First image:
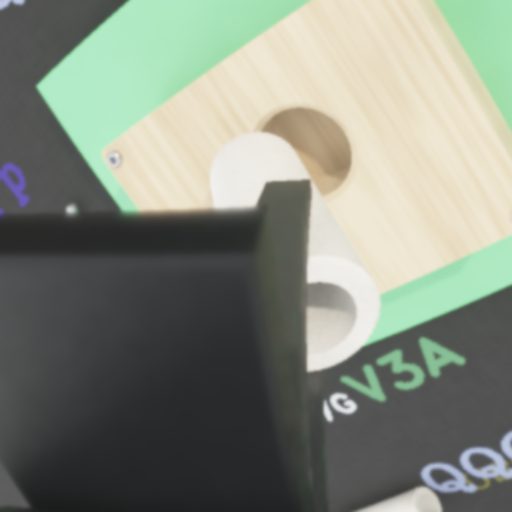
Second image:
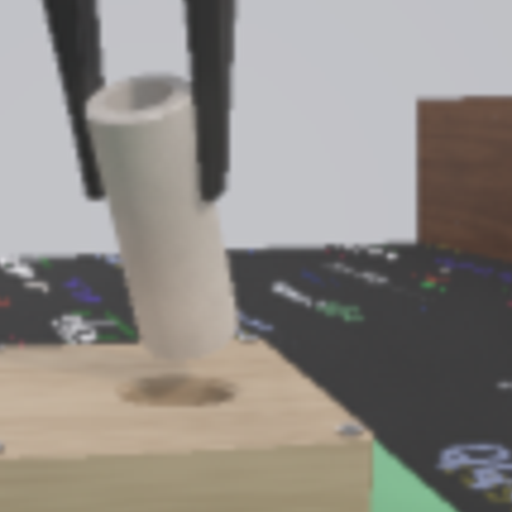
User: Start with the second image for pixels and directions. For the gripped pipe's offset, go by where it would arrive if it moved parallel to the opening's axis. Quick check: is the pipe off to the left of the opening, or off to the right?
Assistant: It's off to the right.
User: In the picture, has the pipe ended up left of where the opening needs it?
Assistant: No
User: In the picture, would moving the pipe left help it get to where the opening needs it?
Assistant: Yes
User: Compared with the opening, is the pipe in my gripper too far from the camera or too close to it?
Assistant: It's too far from the camera.
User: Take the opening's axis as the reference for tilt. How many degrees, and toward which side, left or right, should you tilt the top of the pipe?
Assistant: 10 degrees, right
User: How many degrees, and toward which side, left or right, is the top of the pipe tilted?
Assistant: 10 degrees, left
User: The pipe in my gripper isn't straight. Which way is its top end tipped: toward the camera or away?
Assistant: Toward the camera.
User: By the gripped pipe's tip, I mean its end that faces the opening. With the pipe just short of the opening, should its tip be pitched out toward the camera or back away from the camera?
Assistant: Out toward the camera
